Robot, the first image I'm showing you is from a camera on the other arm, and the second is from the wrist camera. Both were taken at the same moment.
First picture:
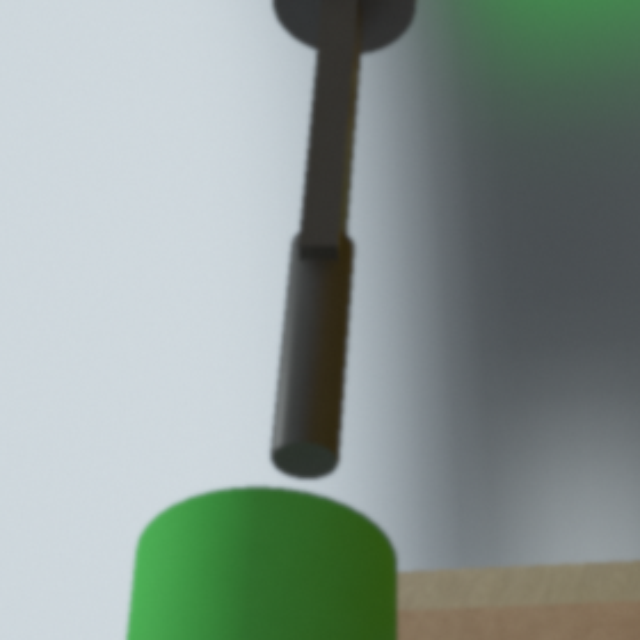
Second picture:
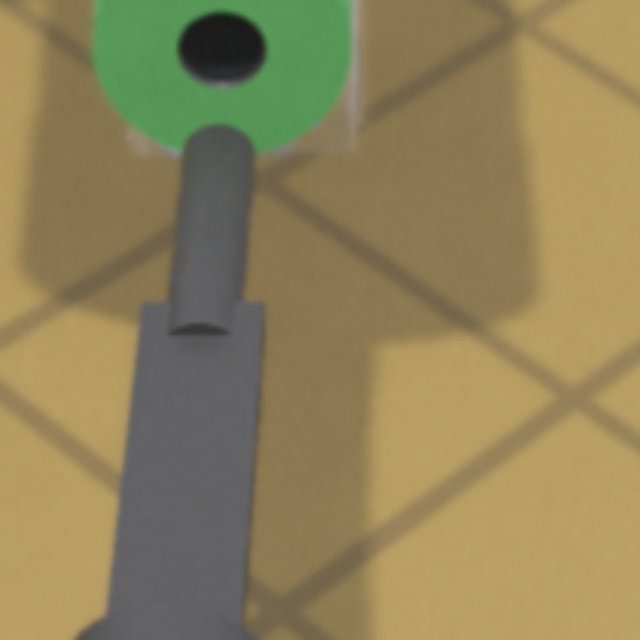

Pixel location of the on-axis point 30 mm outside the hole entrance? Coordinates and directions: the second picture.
(211, 350)
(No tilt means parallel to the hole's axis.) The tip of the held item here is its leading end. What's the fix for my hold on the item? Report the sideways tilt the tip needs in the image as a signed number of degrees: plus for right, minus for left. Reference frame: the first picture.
2°
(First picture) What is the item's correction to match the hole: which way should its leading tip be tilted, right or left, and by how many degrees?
Right, 2 degrees
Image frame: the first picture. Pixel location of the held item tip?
(304, 461)
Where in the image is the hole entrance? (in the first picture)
(266, 562)
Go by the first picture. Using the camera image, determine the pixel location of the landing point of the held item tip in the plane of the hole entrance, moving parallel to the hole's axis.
(300, 561)
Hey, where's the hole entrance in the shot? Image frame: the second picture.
(222, 50)
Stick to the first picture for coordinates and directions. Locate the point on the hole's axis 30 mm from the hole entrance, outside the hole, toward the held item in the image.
(285, 223)
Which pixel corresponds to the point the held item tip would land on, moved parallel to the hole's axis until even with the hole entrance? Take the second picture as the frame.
(222, 78)
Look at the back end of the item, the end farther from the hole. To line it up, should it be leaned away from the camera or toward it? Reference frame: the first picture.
Away
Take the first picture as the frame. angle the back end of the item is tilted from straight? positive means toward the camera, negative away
+3°
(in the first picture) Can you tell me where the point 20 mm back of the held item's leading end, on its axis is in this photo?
(324, 234)
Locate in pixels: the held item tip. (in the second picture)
(219, 152)
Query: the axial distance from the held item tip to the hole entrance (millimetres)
8
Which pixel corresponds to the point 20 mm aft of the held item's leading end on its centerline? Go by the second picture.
(199, 366)
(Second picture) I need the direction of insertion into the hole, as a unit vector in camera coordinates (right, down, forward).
[0.03, -0.75, 0.66]
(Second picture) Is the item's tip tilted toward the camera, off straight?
Yes.
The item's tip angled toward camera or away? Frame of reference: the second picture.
toward
